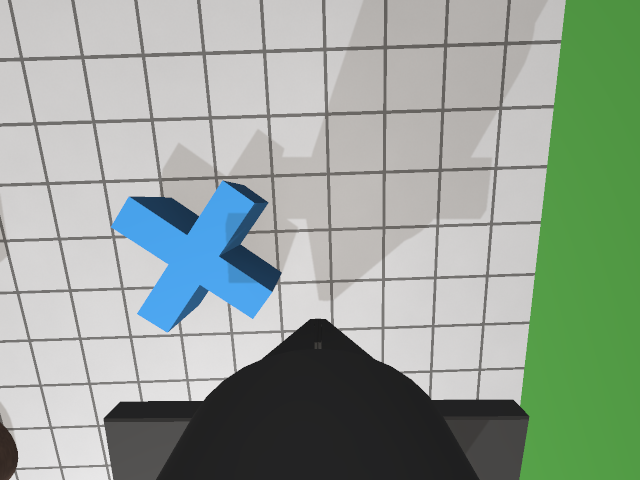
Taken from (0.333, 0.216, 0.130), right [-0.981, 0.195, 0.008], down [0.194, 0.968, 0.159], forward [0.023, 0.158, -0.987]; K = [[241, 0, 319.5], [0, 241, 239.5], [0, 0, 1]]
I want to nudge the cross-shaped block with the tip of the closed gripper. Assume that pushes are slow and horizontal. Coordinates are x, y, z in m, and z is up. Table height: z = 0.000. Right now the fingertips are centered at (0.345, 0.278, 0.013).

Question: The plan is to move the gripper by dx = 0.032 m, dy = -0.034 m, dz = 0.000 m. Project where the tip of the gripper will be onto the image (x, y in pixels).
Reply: (243, 273)

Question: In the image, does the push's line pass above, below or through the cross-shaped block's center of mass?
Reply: Through it

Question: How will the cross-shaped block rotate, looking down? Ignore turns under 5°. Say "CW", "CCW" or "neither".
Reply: neither

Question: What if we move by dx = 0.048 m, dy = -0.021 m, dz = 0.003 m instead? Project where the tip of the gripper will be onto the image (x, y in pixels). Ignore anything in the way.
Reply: (216, 306)

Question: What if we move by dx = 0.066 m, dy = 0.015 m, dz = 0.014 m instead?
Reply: (188, 393)
